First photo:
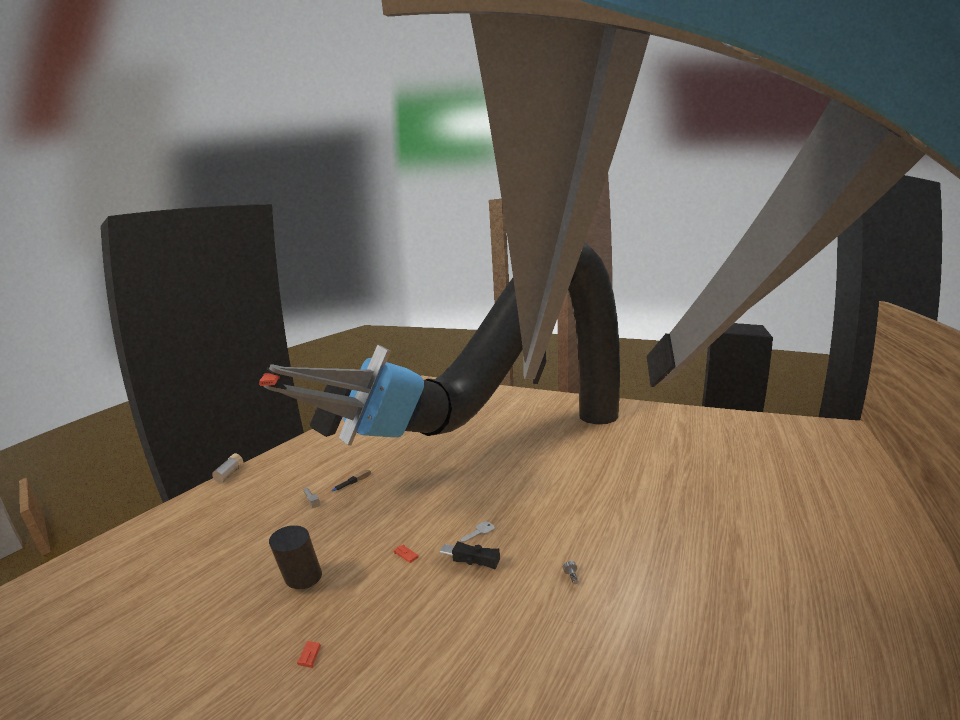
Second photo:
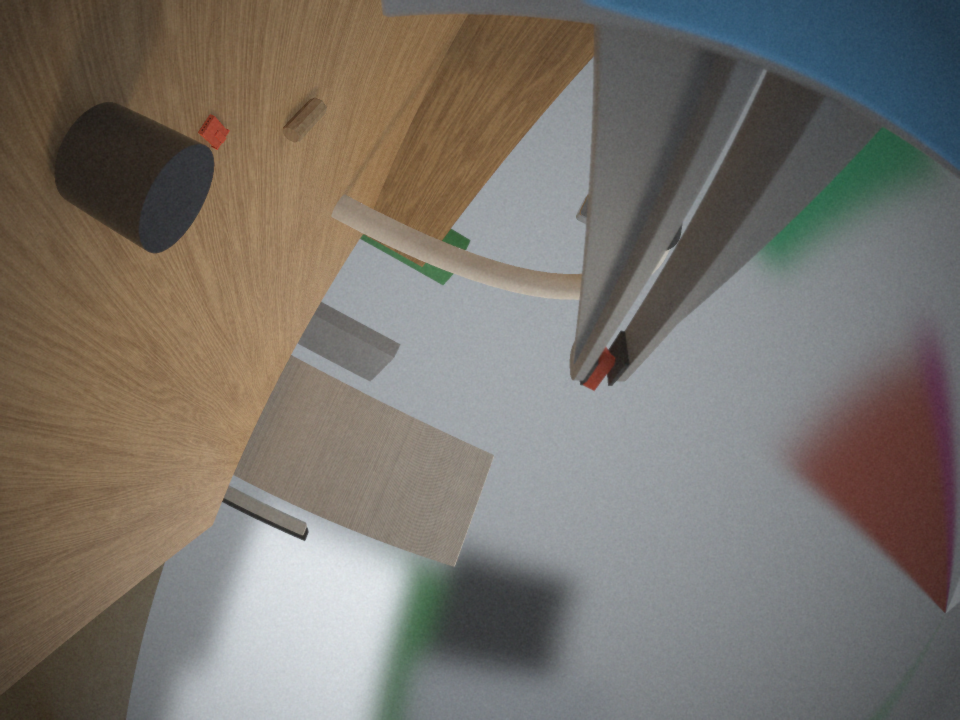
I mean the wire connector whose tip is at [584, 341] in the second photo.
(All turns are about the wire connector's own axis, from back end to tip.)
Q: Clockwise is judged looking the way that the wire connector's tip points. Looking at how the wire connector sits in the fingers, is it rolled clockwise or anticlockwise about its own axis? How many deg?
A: Clockwise, 27 degrees
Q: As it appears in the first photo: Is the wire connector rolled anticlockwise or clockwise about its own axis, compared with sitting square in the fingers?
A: Anticlockwise
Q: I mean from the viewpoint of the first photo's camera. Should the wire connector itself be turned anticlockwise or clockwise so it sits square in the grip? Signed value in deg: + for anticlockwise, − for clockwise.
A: -27
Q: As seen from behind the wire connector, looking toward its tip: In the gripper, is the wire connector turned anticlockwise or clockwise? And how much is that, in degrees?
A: Clockwise, 27 degrees
